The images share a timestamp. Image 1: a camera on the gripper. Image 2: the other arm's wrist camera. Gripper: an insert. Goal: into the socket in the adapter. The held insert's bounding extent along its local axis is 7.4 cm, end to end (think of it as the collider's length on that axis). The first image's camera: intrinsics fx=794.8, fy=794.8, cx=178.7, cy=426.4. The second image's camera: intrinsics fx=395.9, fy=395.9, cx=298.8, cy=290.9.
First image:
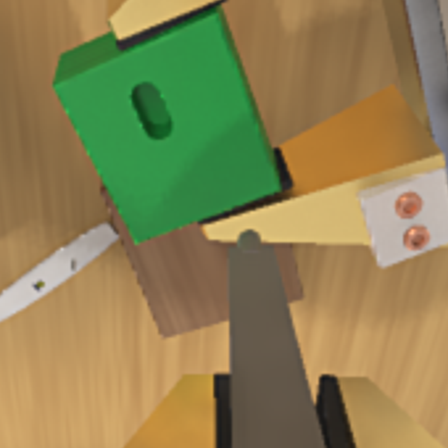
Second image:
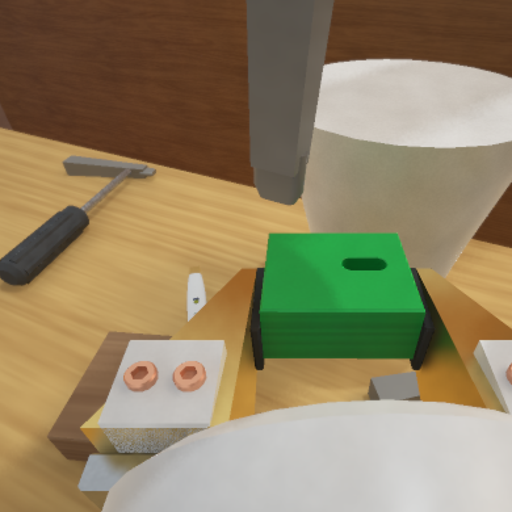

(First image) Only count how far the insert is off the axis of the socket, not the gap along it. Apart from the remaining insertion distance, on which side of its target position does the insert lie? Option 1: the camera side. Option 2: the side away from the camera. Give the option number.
2
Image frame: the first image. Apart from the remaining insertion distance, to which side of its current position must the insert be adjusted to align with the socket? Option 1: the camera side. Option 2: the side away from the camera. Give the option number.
1
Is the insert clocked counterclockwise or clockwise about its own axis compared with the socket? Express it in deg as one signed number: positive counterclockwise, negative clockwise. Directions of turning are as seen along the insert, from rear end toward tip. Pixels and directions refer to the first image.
-20
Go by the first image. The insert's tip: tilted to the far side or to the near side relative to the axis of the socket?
Far side
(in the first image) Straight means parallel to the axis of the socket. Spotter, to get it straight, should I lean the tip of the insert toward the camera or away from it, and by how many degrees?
Toward the camera, 6°
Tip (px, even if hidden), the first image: (248, 248)
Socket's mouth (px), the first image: (152, 112)
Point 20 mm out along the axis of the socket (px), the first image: (150, 163)
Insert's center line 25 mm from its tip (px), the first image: (257, 323)
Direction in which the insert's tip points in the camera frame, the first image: [0.01, -0.64, 0.77]
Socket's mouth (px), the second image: (364, 263)
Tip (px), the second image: (277, 198)
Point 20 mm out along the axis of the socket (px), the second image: (373, 189)
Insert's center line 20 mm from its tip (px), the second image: (285, 87)
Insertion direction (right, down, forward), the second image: [0.00, 0.77, 0.64]
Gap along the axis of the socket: 22.9 mm
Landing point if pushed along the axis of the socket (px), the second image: (281, 288)
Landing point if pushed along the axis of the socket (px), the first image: (240, 185)
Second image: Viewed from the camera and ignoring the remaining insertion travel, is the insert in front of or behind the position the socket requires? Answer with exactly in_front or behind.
in_front
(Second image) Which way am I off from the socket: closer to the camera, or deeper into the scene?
Closer to the camera.
